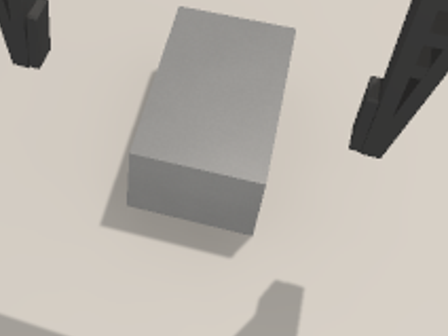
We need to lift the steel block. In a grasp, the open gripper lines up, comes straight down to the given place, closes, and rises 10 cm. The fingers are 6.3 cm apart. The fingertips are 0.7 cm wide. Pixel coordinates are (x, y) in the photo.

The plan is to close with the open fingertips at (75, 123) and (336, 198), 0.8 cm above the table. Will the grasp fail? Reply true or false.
false
